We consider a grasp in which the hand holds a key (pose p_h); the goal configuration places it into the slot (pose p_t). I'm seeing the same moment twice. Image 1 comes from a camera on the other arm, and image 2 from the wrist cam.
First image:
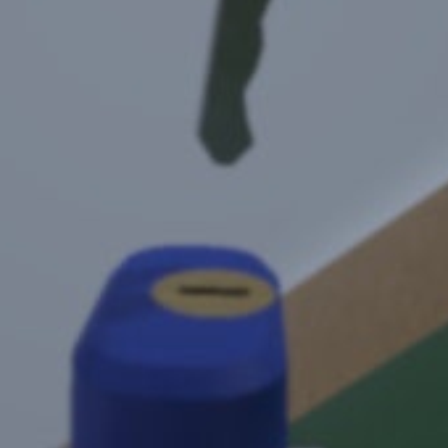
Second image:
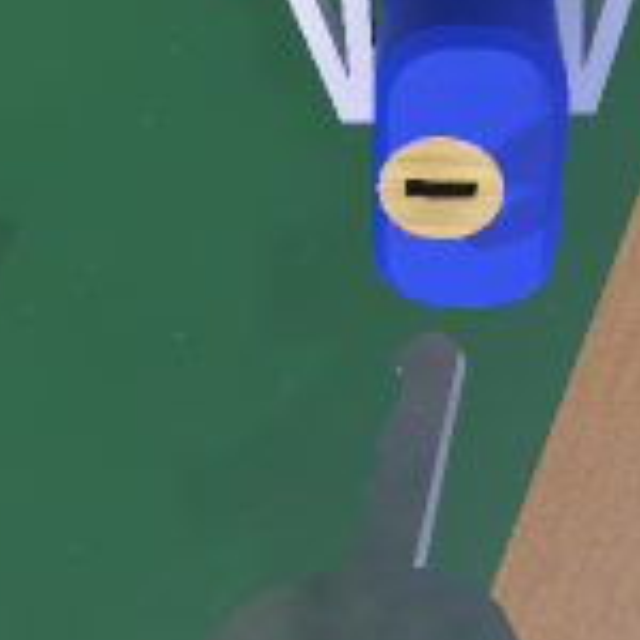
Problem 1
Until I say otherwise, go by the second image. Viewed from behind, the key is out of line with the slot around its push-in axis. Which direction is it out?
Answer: Counterclockwise
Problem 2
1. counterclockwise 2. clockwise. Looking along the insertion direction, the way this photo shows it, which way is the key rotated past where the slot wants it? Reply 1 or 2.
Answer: 1
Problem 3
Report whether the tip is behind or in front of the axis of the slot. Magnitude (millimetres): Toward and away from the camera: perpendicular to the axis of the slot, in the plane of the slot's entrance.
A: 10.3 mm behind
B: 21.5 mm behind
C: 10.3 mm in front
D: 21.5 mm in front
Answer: A
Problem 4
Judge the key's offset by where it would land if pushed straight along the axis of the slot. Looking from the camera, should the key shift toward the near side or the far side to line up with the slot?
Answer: Near side
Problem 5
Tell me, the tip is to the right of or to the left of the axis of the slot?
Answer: Left
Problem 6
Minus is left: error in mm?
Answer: -0.8 mm
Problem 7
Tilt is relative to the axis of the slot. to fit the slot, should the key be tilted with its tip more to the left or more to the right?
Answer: left
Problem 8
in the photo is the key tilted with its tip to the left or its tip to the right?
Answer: right
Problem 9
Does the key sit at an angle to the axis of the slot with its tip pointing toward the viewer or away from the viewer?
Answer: Away
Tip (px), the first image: (221, 163)
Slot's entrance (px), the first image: (213, 291)
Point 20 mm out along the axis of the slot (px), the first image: (214, 103)
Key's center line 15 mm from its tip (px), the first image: (241, 41)
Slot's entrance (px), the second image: (440, 189)
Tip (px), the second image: (432, 339)
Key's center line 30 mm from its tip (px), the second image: (373, 582)
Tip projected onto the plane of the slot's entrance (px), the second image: (433, 265)
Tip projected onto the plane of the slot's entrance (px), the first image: (221, 260)
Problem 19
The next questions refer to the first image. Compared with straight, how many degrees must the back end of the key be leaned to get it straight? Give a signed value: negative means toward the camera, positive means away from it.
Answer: +4°
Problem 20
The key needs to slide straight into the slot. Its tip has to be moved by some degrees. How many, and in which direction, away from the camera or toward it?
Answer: 4 degrees, toward the camera.
